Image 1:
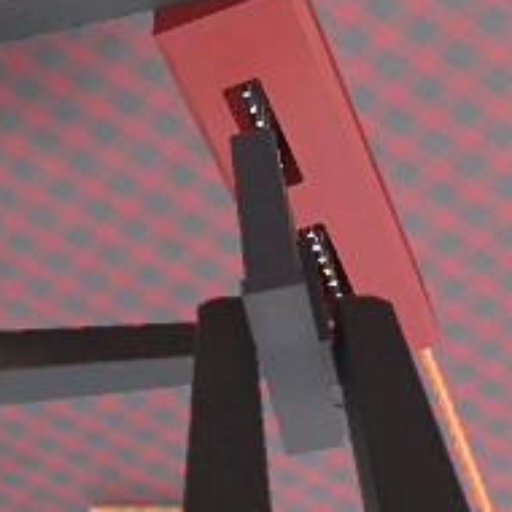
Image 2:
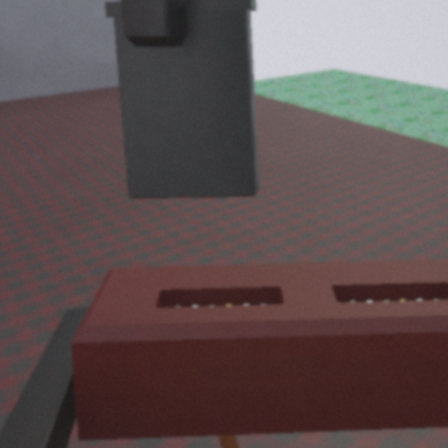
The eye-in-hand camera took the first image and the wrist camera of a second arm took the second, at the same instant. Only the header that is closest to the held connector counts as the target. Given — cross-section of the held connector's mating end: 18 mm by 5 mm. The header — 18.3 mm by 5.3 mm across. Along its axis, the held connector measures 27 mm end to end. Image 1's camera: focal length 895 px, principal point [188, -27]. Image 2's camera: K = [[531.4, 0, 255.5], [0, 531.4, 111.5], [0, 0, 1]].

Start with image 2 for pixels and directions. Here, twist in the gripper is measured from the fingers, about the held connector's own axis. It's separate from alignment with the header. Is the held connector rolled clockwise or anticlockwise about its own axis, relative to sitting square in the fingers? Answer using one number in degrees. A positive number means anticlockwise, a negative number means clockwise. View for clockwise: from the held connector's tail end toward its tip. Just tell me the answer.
+13
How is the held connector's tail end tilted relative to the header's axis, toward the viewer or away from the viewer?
Away
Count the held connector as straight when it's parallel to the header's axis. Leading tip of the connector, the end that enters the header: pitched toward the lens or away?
Toward the lens
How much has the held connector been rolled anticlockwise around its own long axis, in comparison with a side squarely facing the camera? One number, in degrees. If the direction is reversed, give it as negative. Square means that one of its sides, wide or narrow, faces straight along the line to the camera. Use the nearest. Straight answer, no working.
-14
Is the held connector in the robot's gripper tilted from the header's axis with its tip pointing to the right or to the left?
Right
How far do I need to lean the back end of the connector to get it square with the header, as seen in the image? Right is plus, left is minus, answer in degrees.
2°
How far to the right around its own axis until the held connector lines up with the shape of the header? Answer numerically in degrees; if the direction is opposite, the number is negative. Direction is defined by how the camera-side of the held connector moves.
+9
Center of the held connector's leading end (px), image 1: [265, 193]
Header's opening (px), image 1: [263, 137]
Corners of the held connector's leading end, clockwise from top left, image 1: [228, 134], [271, 125], [301, 249], [261, 258]
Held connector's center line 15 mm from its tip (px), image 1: [280, 281]
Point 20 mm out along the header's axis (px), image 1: [277, 238]
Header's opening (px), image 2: [220, 296]
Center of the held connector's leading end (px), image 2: [195, 193]
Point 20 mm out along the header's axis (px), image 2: [217, 164]
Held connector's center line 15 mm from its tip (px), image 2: [187, 87]
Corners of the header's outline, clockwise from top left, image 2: [160, 289], [281, 286], [284, 304], [154, 308]
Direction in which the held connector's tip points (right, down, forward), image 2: [0.05, 0.99, 0.14]
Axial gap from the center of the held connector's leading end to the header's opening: 15.8 mm
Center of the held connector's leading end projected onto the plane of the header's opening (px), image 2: [198, 296]
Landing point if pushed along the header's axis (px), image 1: [256, 118]
